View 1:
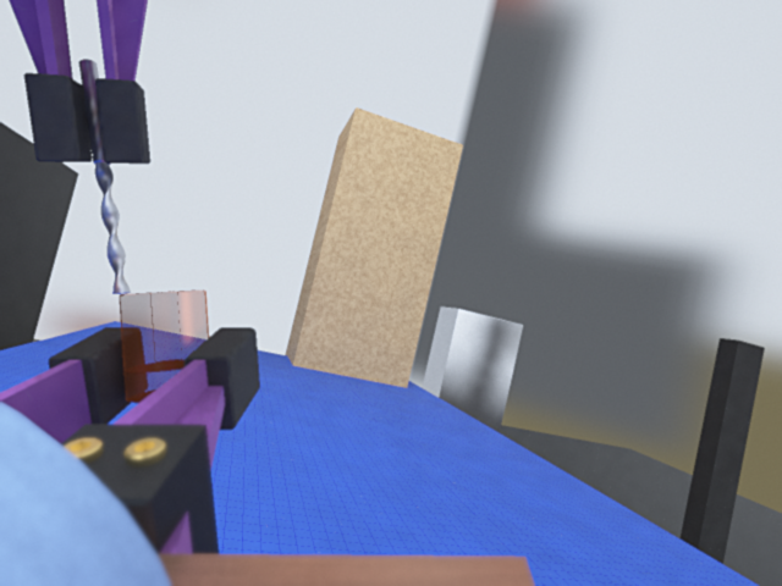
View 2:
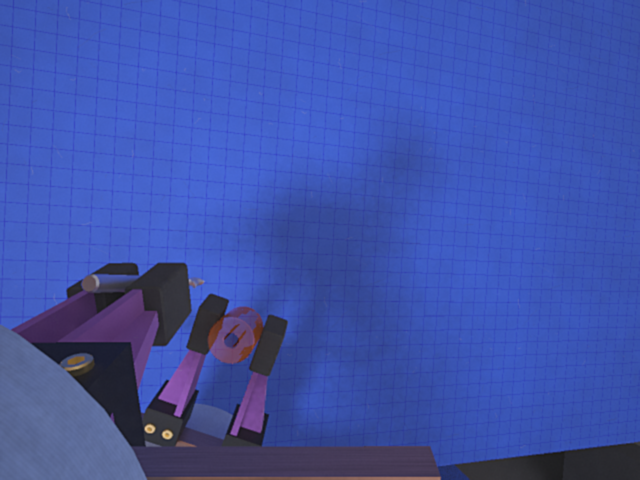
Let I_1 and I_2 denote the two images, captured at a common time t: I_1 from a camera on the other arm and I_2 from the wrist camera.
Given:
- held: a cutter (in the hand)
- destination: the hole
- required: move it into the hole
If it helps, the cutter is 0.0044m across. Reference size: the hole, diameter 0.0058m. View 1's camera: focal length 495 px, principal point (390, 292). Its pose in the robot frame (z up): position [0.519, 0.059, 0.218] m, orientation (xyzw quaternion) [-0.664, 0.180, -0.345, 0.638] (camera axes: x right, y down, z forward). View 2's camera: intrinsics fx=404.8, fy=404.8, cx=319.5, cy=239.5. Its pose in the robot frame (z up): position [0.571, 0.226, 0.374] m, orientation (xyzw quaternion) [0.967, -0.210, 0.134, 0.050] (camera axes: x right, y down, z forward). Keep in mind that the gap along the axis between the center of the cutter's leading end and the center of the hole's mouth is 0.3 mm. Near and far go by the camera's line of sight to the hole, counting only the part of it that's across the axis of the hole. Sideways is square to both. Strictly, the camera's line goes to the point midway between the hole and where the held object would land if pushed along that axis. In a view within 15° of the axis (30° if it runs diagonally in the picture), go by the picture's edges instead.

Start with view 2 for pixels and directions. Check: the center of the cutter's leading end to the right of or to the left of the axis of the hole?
Left
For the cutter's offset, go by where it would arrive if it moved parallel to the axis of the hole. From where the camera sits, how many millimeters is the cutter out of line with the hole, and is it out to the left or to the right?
12.4 mm, to the left
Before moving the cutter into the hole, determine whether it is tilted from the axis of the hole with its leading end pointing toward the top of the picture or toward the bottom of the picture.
Down
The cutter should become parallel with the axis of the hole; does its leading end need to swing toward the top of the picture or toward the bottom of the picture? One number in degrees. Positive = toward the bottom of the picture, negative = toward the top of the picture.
-7
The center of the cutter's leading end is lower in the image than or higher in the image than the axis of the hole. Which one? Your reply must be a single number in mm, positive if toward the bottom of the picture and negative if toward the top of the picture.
-22.9
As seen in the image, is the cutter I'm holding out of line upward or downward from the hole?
upward
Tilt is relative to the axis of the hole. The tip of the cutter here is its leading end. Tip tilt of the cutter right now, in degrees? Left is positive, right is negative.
-5°
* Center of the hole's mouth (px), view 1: (163, 291)
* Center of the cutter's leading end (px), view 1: (122, 293)
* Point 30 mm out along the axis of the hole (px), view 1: (155, 163)
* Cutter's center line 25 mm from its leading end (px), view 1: (108, 203)
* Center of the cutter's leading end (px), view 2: (199, 282)
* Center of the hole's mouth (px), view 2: (230, 340)
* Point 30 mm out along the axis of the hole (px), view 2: (209, 365)
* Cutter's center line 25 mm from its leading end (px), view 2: (169, 283)
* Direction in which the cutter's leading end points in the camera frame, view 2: [0.10, 0.10, 0.99]
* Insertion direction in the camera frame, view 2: [0.01, -0.02, 1.00]
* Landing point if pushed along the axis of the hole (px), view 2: (199, 282)
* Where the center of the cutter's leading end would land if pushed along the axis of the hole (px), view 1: (122, 294)
